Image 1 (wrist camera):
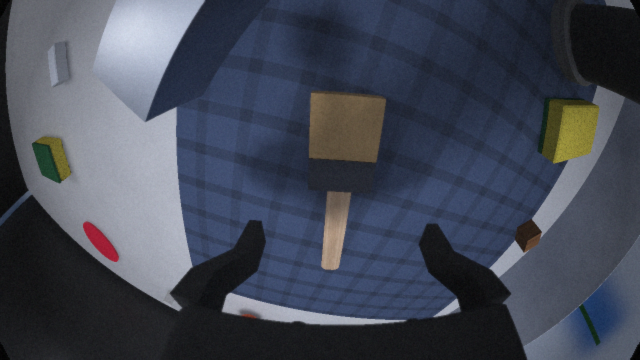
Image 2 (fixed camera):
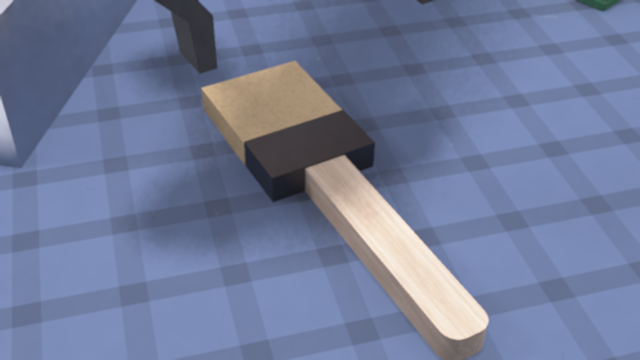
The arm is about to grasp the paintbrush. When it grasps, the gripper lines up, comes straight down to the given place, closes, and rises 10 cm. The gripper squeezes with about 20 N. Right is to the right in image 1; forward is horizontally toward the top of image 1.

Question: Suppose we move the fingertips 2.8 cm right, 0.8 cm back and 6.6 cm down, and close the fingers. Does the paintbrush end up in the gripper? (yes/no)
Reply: no

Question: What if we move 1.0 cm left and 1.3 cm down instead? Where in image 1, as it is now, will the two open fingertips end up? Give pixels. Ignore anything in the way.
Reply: (253, 215) and (400, 219)

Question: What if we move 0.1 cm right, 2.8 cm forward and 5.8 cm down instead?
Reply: (282, 141) and (406, 145)
